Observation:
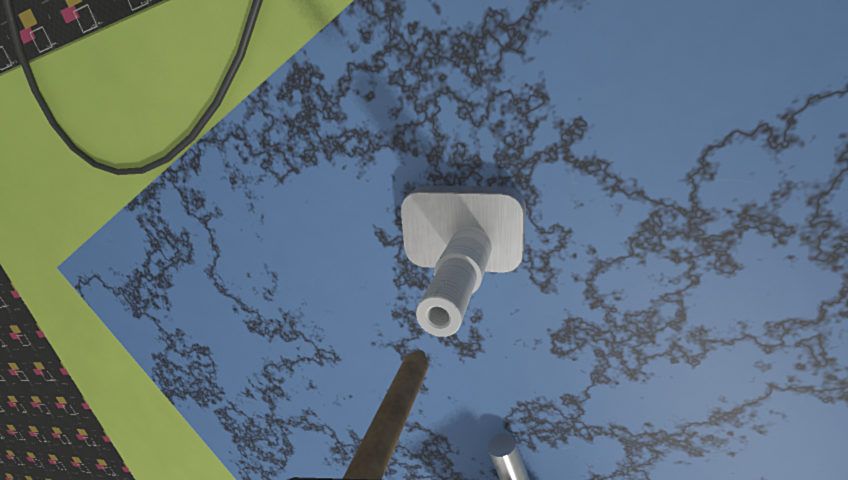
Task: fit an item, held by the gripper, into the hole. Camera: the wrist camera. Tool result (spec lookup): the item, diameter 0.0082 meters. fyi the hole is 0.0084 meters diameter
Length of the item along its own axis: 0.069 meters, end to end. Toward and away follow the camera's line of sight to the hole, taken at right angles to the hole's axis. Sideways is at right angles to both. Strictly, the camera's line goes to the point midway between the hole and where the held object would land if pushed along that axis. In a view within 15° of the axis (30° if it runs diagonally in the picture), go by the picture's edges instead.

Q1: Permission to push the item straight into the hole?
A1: Yes. It's lined up and straight, so slide it straight in.
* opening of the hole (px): (437, 317)
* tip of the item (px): (420, 353)
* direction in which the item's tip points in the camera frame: [0.28, -0.38, 0.88]
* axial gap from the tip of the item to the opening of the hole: 21.8 mm
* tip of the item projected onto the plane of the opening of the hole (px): (437, 317)
